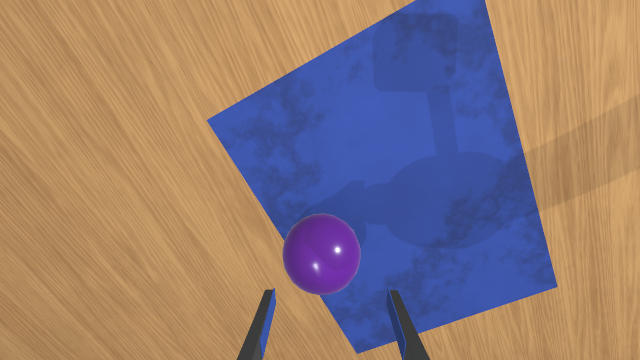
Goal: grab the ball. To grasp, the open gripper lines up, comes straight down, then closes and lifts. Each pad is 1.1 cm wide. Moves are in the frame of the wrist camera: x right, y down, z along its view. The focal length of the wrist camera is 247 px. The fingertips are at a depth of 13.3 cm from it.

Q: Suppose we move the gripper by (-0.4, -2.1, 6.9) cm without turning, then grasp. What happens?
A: It slips out as the fingers close.

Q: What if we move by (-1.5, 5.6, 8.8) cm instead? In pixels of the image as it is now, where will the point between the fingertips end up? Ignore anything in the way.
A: (310, 312)

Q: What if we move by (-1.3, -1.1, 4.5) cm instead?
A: (310, 251)

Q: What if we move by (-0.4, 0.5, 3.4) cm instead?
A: (322, 279)

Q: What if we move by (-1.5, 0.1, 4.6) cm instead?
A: (307, 267)
